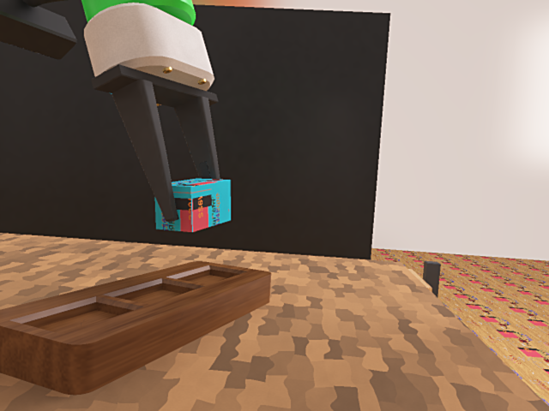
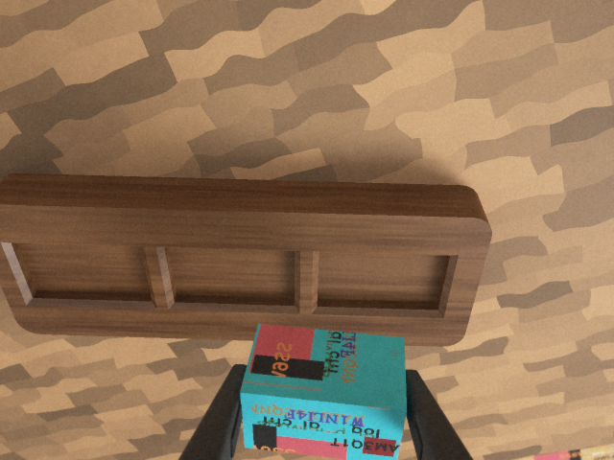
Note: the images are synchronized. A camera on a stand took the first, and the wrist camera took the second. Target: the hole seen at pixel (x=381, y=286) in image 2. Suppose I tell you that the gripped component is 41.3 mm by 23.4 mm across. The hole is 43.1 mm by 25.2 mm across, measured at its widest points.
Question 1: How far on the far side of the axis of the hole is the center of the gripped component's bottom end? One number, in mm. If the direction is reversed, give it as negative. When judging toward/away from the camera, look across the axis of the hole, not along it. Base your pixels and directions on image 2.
-2.0
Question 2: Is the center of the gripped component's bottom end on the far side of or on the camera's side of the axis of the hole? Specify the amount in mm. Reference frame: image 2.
2.0 mm to the camera's side
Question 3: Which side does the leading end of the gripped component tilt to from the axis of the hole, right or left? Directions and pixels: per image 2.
right
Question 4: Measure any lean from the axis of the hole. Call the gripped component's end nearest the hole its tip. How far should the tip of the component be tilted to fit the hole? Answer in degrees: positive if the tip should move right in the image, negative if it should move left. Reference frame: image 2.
-5°
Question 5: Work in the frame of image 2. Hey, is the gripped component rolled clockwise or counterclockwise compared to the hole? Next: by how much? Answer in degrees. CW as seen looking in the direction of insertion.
0 degrees
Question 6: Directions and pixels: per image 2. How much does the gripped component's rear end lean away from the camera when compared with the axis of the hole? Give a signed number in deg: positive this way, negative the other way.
-2
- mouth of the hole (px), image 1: (209, 274)
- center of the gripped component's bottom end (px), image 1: (195, 224)
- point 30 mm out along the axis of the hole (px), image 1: (211, 225)
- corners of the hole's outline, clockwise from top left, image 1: (170, 277), (210, 266), (243, 271), (207, 283)
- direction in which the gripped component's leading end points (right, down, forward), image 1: [0.00, 0.99, 0.16]
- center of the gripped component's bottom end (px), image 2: (328, 358)
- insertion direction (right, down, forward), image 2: [0.03, -0.60, 0.80]
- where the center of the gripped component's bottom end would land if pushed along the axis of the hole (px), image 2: (328, 284)
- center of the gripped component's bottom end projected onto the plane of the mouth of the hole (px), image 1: (192, 279)
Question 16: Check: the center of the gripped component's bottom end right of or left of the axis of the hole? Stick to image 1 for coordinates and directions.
left
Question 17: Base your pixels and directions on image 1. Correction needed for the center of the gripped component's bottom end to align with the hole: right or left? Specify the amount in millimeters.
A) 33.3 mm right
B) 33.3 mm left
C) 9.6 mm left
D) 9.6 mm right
D
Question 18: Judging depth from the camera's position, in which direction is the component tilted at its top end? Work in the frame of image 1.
Toward the camera's position
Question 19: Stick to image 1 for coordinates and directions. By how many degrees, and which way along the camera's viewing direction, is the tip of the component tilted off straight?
3° away from the camera
